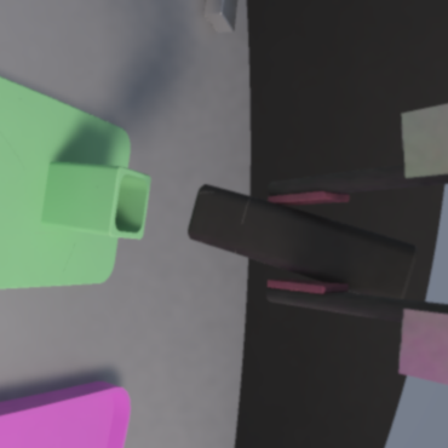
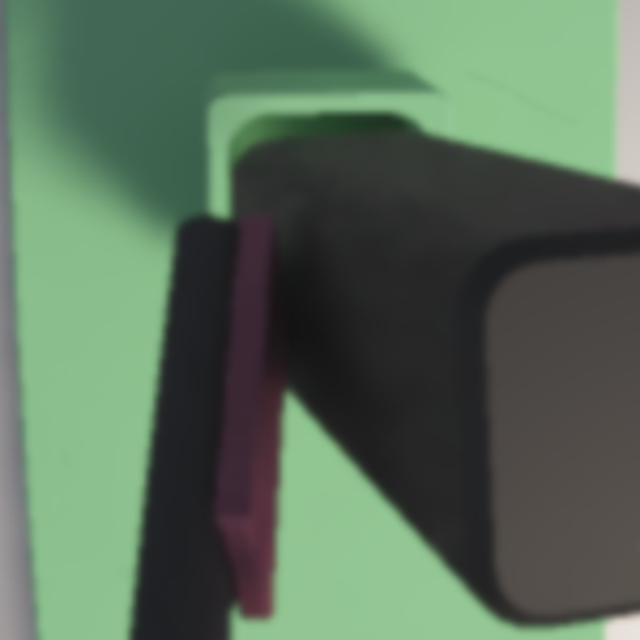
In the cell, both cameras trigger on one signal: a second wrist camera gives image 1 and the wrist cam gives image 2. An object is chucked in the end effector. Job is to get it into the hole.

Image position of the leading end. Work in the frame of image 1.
(201, 211)
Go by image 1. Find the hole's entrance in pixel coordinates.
(131, 204)
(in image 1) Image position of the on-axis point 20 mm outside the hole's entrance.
(186, 211)
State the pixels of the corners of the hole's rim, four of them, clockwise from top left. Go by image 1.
(121, 172), (148, 180), (141, 233), (113, 230)
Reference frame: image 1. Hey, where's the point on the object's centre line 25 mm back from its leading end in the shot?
(275, 233)
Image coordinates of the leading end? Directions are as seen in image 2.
(342, 244)
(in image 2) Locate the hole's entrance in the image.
(330, 213)
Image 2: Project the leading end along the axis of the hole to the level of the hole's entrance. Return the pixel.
(324, 201)
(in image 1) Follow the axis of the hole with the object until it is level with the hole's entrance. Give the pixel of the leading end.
(133, 203)
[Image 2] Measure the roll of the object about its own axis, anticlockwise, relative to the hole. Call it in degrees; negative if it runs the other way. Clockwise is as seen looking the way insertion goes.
2.1
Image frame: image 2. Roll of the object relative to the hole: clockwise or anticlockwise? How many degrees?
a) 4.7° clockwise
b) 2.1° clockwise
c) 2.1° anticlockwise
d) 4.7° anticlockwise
c
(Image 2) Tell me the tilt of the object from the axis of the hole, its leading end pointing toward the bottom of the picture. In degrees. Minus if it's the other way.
2.1
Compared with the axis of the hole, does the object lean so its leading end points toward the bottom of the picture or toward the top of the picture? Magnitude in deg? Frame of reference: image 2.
2.1° down
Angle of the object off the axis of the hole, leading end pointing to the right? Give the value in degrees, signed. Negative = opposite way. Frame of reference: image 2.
-8.3
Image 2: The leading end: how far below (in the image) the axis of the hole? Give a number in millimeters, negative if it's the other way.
-1
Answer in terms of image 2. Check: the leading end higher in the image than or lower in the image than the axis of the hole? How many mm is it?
1 mm higher
